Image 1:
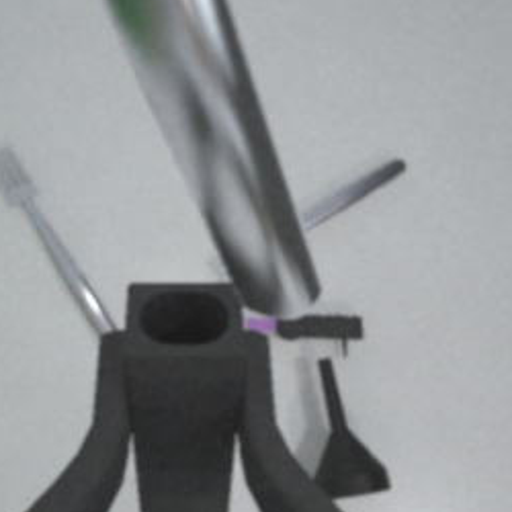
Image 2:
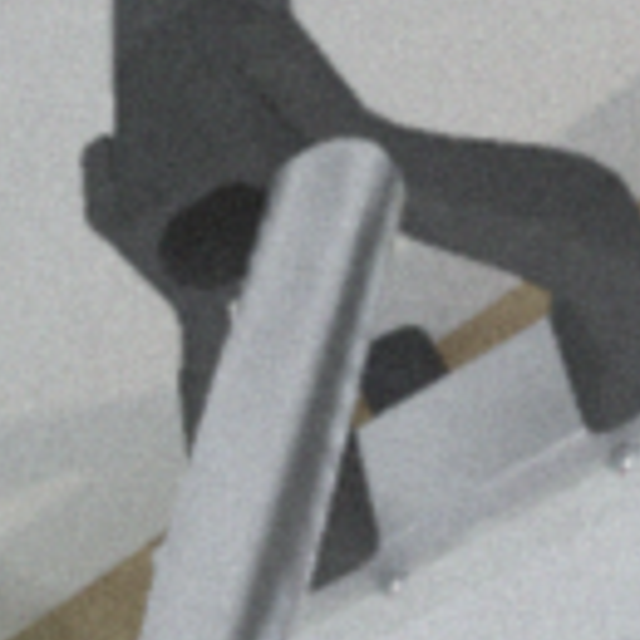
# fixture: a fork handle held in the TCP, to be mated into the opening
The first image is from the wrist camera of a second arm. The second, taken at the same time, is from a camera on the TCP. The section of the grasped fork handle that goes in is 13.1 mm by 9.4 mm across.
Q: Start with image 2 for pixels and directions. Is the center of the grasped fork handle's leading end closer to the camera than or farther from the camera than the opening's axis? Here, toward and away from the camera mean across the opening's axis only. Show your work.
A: Image 2: leading end at (347, 163), opening at (221, 237)
Image 1: leading end at (285, 304), opening at (184, 317)
Let g be the gap along the axis, d the offset away from image 2's camera, and s the offset to the right in image 2
s ≈ 13.5 mm
In image 2 it looks -5.7 mm out along the axis: 0.54 g + 0.84 d - 0.06 s = -5.7
In image 1 it looks 2.0 mm out along the axis: 0.62 g - 0.69 d - 0.37 s = 2.0
Solving: g = 2.8 mm, d = -7.6 mm
So: Closer
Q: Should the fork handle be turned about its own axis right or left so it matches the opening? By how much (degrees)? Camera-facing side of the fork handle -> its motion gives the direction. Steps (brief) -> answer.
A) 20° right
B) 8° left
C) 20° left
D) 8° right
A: Across its leading end, its midline runs from (309, 166) to (385, 159)
Matched to the opening, that would run from (314, 177) to (380, 148)
So it's rolled about 20° right
So: C
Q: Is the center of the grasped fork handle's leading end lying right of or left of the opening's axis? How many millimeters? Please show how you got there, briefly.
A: Leading end at (347, 163), opening at (221, 237)
Gap along the axis ≈ 2.7 mm
Pushed straight in, it lands at (344, 148)
Its miss has a component of 133.2 px right
Scale that way ≈ 9.85 px/mm
Offset = 133.2 / 9.85 = 13.5 mm
So: Right, 13.5 mm
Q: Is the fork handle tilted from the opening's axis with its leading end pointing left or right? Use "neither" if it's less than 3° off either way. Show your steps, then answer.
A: Leading end at (347, 163)
50 mm back along its center line: (234, 567)
If it were straight, that would be at (407, 496)
The difference has a component of 181.0 px left
At about 12.15 px/mm, that's 181.0 / 12.15 = 14.9 mm
Its tail end leans asin(14.9 / 50) = 17° that way, so its leading end points right
So: Right
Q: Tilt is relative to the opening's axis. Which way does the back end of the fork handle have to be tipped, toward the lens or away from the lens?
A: Toward the lens
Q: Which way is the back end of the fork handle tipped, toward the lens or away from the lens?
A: Away from the lens
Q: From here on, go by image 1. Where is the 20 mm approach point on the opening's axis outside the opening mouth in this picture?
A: (184, 225)
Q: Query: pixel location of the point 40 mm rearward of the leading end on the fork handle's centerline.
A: (202, 95)
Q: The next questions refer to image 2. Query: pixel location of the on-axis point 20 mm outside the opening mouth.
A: (231, 353)
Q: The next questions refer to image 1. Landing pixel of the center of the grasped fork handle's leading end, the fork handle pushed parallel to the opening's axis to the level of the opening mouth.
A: (283, 315)
